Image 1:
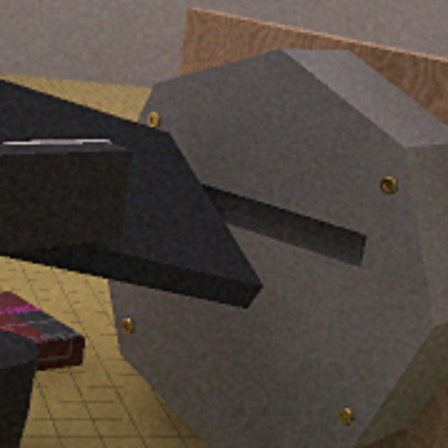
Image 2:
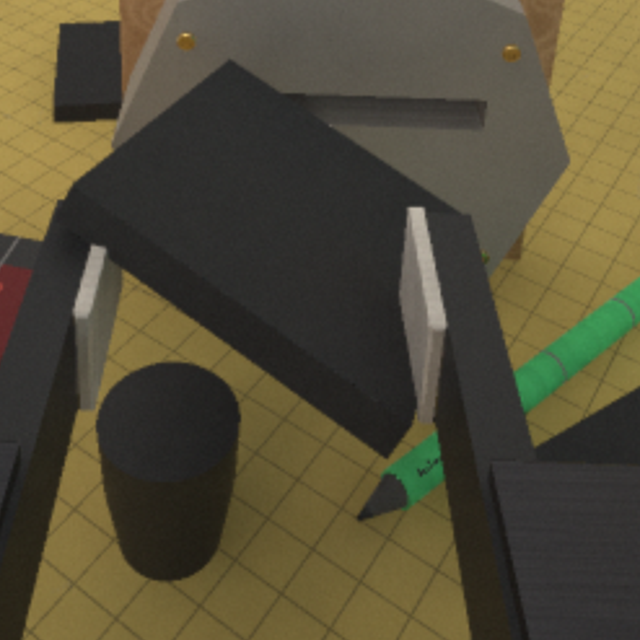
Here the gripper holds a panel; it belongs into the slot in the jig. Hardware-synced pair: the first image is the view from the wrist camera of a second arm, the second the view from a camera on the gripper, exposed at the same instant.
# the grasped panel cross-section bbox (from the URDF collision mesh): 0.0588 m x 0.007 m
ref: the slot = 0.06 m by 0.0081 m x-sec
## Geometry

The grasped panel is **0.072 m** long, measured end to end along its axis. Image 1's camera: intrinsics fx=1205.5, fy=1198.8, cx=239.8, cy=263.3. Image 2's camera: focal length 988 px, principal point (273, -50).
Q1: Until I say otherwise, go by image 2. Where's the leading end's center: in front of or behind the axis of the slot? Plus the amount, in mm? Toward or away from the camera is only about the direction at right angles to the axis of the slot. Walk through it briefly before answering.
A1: Image 2: leading end at (336, 147), slot at (354, 110)
Image 1: leading end at (206, 215), slot at (262, 218)
Let g be the gap along the axis, d the offset away from image 2's camera, and s the offset to the right in image 2
s ≈ -4.6 mm
In image 2 it looks 7.3 mm out along the axis: 0.55 g + 0.83 d + 0.02 s = 7.3
In image 1 it looks -2.9 mm across the axis (down is positive): 0.97 d + 0.25 s = -2.9
Solving: g = 16.2 mm, d = -1.8 mm
Answer: In front, 1.8 mm

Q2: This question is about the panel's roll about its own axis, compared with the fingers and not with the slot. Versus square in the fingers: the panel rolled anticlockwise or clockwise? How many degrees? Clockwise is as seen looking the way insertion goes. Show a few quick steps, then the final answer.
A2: Across its leading end, its midline runs from (222, 71) to (455, 227)
Square in the fingers, that would run from (206, 129) to (476, 167)
So it's rolled about 28° clockwise
Answer: Clockwise, 28°

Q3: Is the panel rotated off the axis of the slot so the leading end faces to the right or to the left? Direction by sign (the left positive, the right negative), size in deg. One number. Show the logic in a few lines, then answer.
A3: Leading end at (336, 147)
50 mm back along its center line: (269, 250)
If it were straight, that would be at (349, 324)
The difference has a component of 72.4 px to the left
At about 6.02 px/mm, that's 72.4 / 6.02 = 12.0 mm
Its rear end leans asin(12.0 / 50) = 14° that way, so its leading end points to the right
Answer: -14

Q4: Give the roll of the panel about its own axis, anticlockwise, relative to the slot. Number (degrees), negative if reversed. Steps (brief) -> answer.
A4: Across its leading end, its midline runs from (222, 71) to (455, 227)
Matched to the slot, that would run from (206, 124) to (476, 171)
So it's rolled about 26° clockwise
Answer: -26

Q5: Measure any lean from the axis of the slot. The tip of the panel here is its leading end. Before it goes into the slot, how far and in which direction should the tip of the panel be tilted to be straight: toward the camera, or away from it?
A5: 16° toward the camera

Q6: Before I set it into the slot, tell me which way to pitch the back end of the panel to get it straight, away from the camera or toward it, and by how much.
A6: Away from the camera by 16°

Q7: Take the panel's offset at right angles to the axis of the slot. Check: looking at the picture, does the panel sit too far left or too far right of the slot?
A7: Too far left

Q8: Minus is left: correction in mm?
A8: 4.6 mm
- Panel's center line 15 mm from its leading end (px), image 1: (156, 202)
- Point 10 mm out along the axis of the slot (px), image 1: (237, 222)
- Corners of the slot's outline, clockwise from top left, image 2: (223, 90), (487, 100), (483, 130), (222, 120)
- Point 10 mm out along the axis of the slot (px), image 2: (356, 136)
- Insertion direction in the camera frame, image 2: [0.02, -0.41, 0.91]
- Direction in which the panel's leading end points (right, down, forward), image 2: [0.28, -0.15, 0.95]
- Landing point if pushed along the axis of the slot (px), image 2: (333, 105)
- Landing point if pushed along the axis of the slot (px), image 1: (247, 209)

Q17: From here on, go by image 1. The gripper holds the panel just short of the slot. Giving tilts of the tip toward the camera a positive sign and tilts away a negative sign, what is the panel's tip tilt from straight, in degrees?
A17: +10°

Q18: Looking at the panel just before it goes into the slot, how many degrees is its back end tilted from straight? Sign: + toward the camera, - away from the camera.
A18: -10°

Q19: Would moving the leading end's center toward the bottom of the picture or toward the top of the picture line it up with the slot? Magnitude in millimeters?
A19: Down, 2.9 mm

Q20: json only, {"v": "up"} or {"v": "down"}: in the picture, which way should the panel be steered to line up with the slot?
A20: {"v": "down"}
